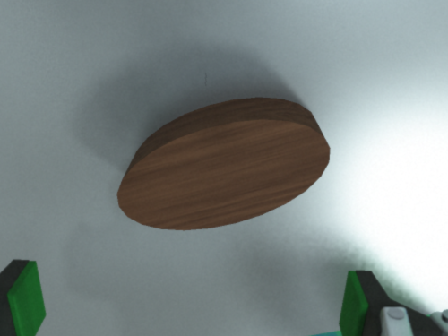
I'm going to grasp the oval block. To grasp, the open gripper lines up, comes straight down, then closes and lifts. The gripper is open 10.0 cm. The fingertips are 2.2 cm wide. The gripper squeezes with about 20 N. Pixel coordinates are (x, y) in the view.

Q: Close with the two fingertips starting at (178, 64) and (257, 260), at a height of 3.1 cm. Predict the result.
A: It's held firmly, and lifts cleanly.
